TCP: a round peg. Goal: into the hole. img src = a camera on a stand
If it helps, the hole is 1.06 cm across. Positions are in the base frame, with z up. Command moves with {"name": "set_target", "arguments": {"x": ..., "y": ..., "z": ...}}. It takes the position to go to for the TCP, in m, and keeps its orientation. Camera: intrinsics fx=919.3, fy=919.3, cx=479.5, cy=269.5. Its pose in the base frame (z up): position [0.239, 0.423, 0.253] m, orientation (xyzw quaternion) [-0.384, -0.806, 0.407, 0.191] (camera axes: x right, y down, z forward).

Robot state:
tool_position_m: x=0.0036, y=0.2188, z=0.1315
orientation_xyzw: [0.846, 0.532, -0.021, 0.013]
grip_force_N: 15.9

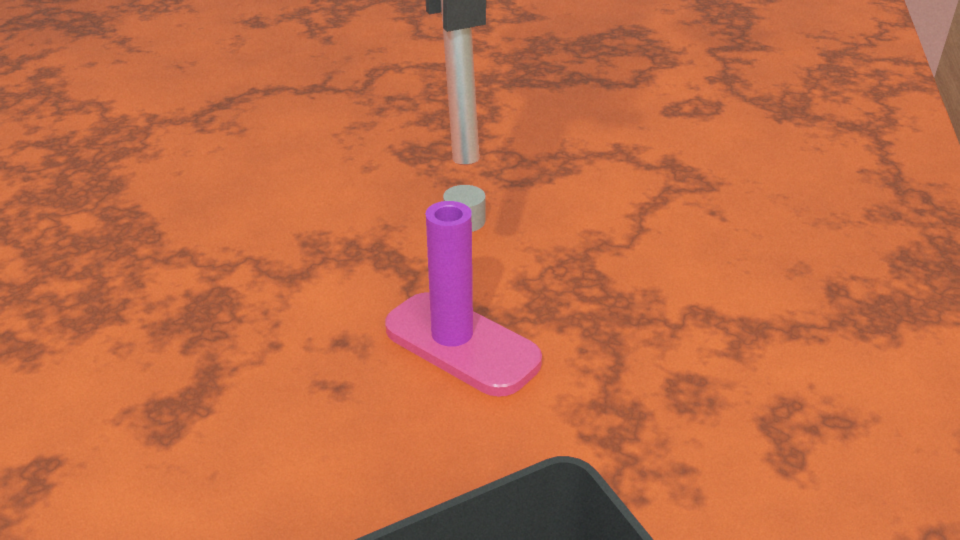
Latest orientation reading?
[0.846, 0.532, -0.021, 0.013]
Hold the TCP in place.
{"name": "set_target", "arguments": {"x": 0.0036, "y": 0.2188, "z": 0.1315}}
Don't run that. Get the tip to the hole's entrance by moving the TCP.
{"name": "set_target", "arguments": {"x": 0.0198, "y": 0.2236, "z": 0.1181}}
